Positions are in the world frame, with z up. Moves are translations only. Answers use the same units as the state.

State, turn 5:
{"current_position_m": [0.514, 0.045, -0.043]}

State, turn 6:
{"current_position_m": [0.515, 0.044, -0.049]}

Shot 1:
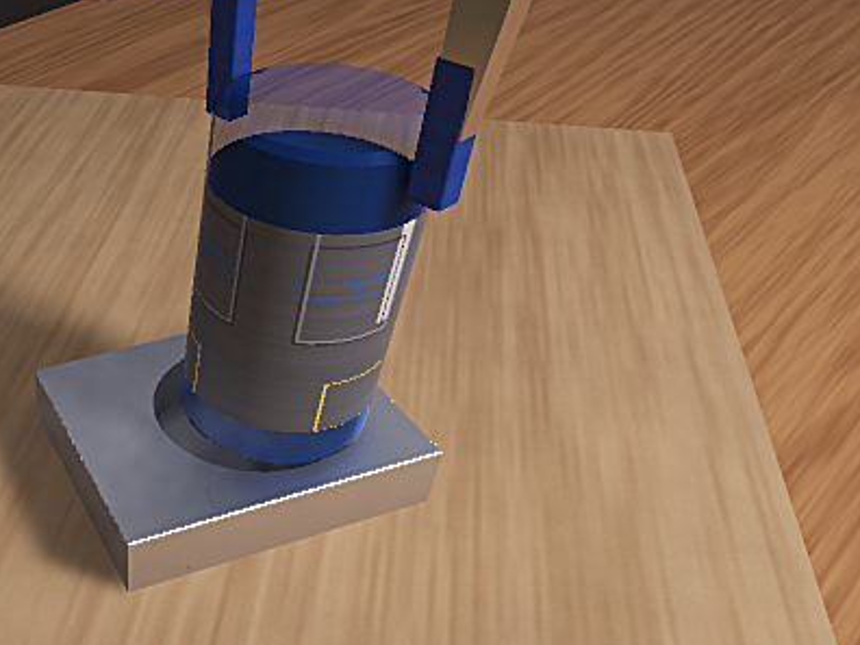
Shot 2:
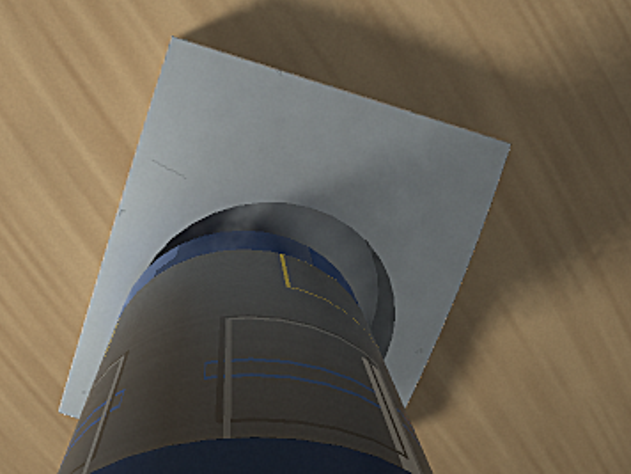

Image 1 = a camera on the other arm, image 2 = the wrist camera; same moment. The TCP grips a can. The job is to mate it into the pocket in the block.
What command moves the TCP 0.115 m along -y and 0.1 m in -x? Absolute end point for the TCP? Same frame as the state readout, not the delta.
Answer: [0.415, -0.071, -0.049]

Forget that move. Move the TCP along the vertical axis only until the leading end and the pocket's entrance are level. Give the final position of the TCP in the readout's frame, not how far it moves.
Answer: [0.515, 0.044, -0.050]

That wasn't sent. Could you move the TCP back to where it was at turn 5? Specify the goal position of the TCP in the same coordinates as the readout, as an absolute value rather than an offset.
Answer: [0.514, 0.045, -0.043]
